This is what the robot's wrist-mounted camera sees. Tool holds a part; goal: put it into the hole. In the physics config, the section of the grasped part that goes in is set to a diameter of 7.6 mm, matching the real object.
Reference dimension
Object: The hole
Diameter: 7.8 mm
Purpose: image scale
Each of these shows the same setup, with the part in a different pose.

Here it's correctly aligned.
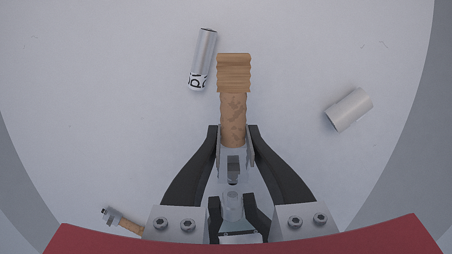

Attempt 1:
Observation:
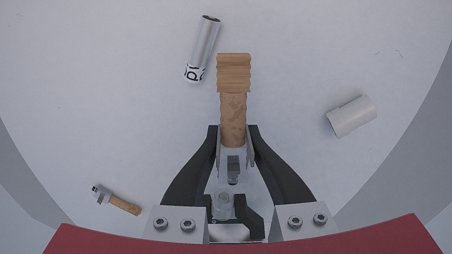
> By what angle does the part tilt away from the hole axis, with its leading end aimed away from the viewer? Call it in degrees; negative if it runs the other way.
-9
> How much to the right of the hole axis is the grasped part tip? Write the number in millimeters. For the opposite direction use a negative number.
+5
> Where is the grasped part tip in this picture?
(232, 182)
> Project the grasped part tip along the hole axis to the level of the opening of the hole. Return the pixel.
(231, 192)

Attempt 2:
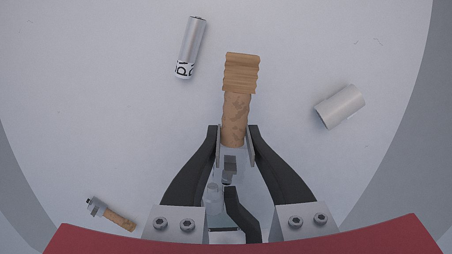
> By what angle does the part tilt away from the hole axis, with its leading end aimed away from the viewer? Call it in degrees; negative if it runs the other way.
0
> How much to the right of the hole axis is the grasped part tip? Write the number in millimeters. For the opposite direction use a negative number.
+10
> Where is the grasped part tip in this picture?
(226, 182)
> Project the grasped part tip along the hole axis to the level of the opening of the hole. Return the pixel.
(226, 185)

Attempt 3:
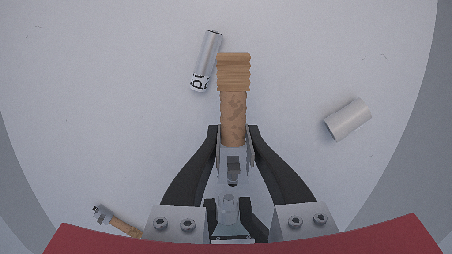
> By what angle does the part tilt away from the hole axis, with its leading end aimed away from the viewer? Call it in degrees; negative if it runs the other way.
0
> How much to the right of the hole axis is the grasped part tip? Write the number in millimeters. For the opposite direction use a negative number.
+2
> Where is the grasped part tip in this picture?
(232, 183)
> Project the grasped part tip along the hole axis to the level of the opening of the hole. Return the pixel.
(231, 197)

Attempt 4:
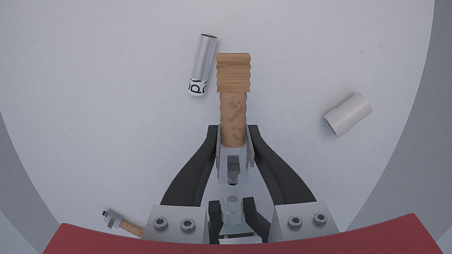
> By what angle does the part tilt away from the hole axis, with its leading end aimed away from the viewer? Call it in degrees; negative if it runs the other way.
0
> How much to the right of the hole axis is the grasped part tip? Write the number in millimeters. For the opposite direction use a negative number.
0
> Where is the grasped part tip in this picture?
(232, 182)
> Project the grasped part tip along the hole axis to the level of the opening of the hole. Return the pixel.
(232, 198)
